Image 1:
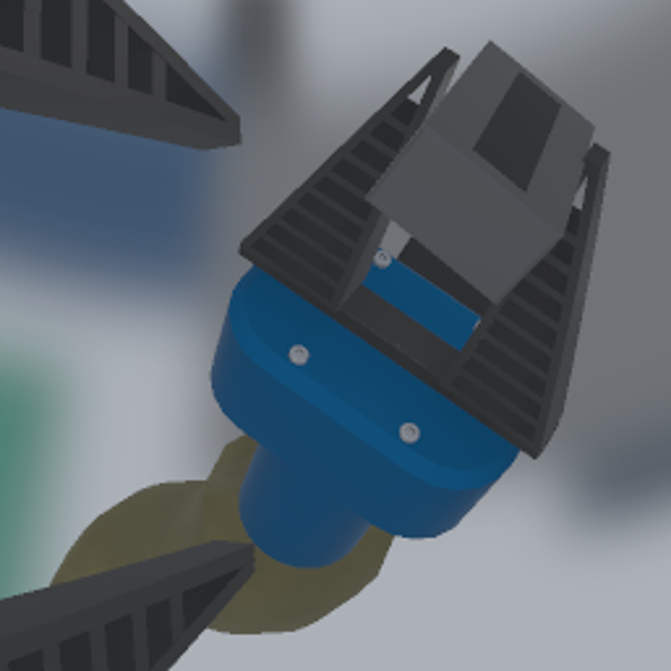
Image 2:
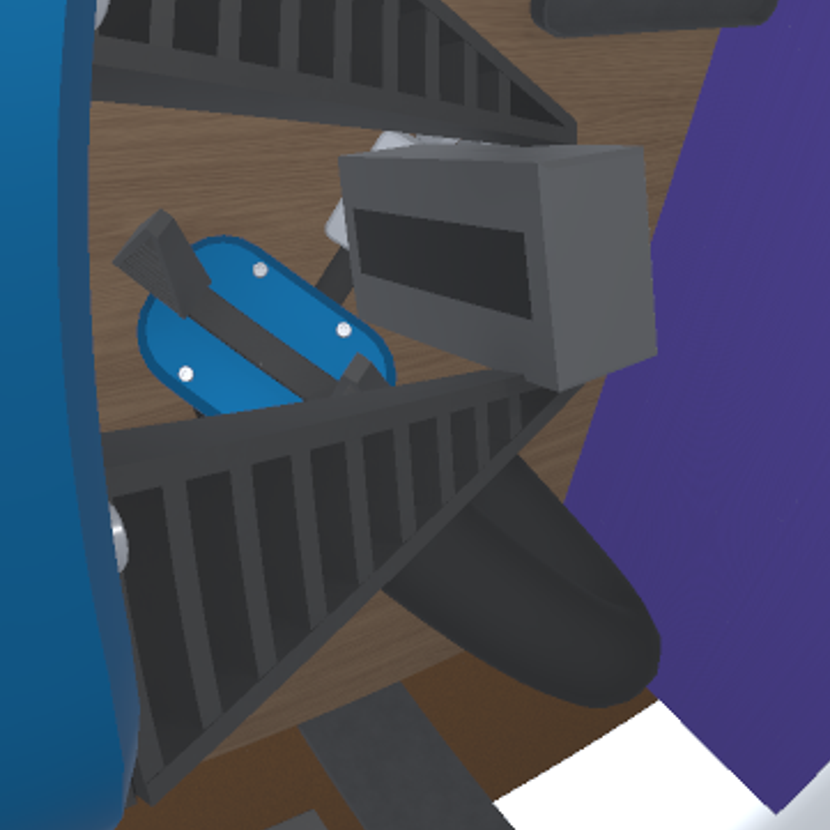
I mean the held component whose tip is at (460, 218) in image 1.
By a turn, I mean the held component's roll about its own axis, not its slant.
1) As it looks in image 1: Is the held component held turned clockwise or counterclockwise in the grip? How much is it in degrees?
Clockwise, 10°

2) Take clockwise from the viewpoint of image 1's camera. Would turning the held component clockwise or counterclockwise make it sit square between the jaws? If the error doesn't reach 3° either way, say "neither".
Counterclockwise

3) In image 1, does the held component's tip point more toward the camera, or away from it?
Toward

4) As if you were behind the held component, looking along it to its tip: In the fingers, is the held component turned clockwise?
No
